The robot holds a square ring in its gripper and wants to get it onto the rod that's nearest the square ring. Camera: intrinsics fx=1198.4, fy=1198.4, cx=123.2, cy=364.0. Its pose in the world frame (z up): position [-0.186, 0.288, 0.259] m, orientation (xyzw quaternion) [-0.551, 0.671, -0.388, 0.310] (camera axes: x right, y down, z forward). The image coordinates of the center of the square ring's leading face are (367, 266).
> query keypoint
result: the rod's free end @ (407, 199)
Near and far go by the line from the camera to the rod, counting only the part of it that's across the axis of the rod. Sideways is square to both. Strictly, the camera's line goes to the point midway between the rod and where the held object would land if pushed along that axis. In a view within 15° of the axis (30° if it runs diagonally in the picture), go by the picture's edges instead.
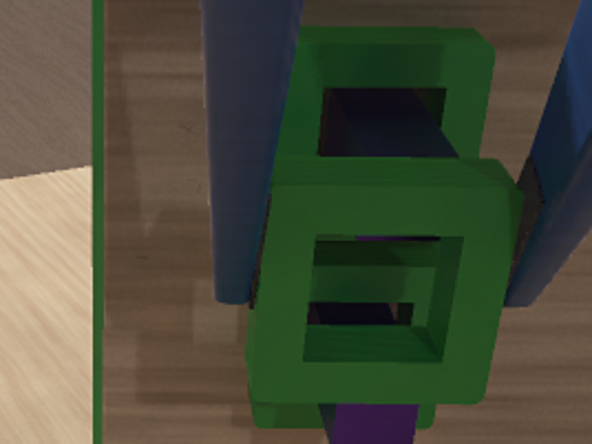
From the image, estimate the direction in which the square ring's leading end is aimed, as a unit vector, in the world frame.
[0.98, -0.20, 0.02]
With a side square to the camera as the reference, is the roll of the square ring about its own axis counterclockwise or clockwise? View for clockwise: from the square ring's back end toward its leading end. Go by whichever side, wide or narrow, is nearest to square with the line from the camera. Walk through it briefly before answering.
Across its leading end, its midline runs from (251, 264) to (484, 267)
Square to the camera, that would run from (258, 307) to (481, 222)
So it's rolled about 25° clockwise
Answer: clockwise
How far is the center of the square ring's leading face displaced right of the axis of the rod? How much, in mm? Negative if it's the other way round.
-8.4
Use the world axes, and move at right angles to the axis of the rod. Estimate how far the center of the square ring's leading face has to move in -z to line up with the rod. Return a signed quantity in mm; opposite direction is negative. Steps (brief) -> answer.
Move right ≈ 8.4 mm, along [-0.17, -0.85, 0.50]
Move away from the camera ≈ -2.7 mm, along [-0.10, -0.49, -0.87]
z: 8.4 × 0.5 + -2.7 × -0.87 = 6.5 mm
Answer: -6.5
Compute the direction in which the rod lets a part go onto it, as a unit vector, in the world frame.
[0.98, -0.19, 0.00]
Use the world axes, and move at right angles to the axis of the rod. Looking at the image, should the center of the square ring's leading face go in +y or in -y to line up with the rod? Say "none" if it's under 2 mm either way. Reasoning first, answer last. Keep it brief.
Move right ≈ 8.4 mm, along [-0.17, -0.85, 0.50]
Move away from the camera ≈ -2.7 mm, along [-0.10, -0.49, -0.87]
y: 8.4 × -0.85 + -2.7 × -0.49 = -5.8 mm
Answer: -y
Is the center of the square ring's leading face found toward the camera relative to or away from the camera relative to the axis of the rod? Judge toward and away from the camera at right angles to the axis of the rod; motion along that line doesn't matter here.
away
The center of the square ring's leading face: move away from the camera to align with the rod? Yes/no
no
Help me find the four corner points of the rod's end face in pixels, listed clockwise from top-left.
(366, 155), (459, 156), (445, 241), (356, 240)
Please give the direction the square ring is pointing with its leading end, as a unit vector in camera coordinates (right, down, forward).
[0.00, -0.52, 0.85]
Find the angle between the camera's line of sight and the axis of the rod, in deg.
26°
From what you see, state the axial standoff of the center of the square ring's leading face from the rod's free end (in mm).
7.4 mm
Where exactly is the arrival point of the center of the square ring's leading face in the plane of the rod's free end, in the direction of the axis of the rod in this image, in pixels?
(357, 242)
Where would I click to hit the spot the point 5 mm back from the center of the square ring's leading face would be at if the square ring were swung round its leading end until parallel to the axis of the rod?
(374, 282)
